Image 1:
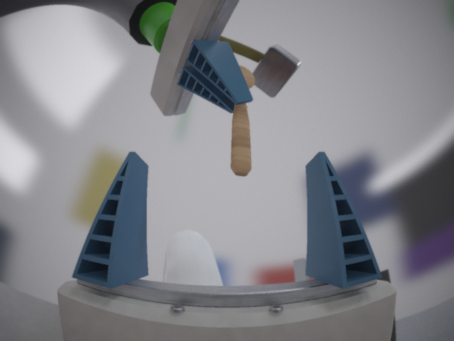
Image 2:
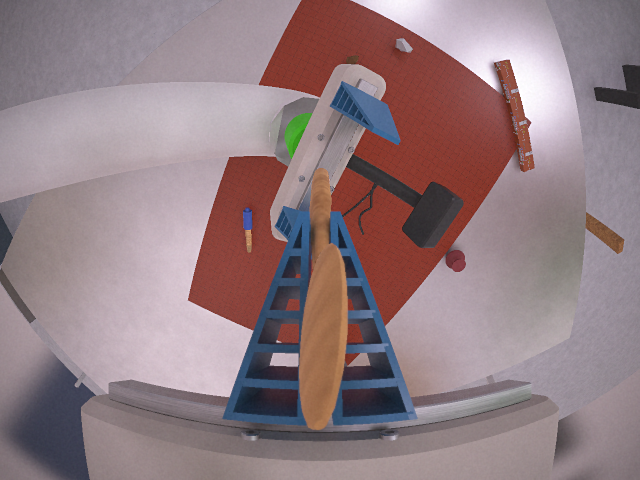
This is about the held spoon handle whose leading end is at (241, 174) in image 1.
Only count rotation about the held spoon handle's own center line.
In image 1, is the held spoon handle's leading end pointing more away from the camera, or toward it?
Toward
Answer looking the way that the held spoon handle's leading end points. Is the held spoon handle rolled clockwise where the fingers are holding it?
Yes
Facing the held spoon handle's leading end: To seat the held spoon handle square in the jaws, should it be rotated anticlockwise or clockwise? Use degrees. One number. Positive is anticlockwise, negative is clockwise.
-14
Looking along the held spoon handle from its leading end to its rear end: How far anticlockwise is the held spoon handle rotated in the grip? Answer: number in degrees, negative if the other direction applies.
14
